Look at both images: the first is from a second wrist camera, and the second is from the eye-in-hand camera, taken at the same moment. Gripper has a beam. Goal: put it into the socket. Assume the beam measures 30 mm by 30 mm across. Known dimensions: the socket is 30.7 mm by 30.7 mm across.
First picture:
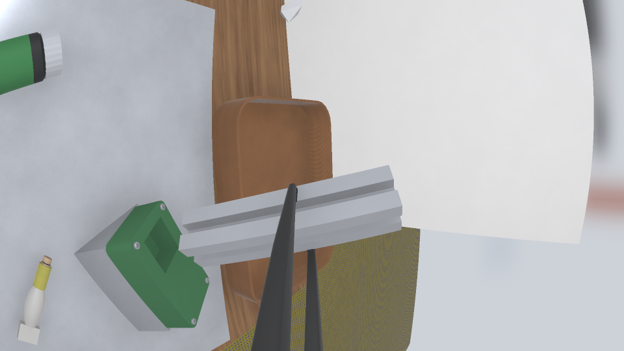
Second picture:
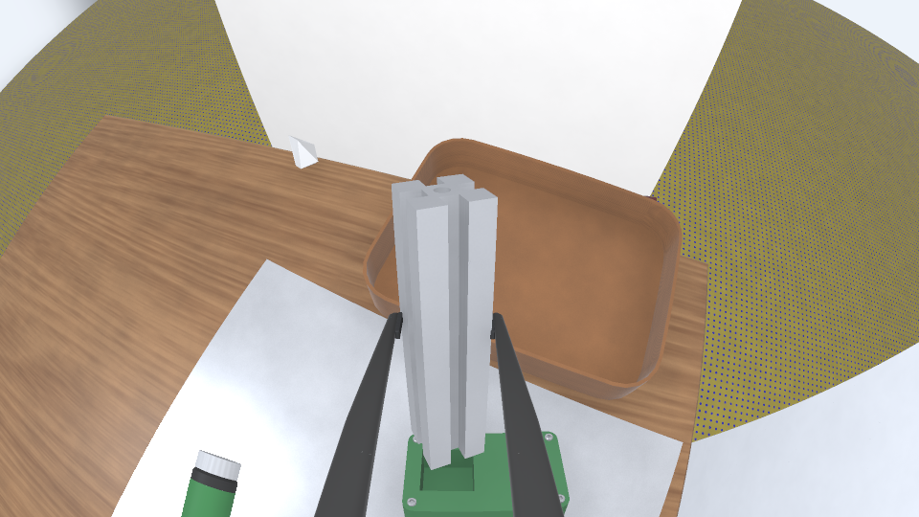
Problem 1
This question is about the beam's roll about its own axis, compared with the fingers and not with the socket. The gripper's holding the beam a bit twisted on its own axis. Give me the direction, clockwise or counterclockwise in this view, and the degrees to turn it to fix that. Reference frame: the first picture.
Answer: Clockwise, 24°

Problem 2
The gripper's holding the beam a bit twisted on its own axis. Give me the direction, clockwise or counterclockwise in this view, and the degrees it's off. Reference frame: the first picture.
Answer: Counterclockwise, 24°

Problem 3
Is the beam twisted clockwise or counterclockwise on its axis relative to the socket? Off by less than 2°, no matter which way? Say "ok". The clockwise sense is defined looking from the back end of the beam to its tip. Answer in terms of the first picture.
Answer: counterclockwise

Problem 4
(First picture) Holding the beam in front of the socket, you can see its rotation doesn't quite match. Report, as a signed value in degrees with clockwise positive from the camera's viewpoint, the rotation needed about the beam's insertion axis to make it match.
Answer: +24 degrees
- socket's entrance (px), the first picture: x=162, y=244
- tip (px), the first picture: x=192, y=239
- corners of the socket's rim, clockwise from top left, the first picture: x=160, y=216, x=178, y=246, x=165, y=273, x=143, y=242
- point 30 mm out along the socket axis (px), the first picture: x=195, y=239
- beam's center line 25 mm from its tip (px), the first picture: x=223, y=234
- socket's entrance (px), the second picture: x=447, y=469
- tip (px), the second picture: x=446, y=441
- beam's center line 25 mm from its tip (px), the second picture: x=446, y=410
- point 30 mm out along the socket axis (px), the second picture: x=446, y=438
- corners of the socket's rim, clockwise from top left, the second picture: x=422, y=449, x=473, y=449, x=474, y=490, x=419, y=490
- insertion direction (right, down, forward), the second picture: [0.00, 0.88, 0.47]
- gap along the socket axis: 27.5 mm
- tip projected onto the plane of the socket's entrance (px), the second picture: x=447, y=469
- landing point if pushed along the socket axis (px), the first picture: x=162, y=244

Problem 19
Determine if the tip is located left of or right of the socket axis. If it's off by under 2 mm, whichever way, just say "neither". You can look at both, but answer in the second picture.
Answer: neither
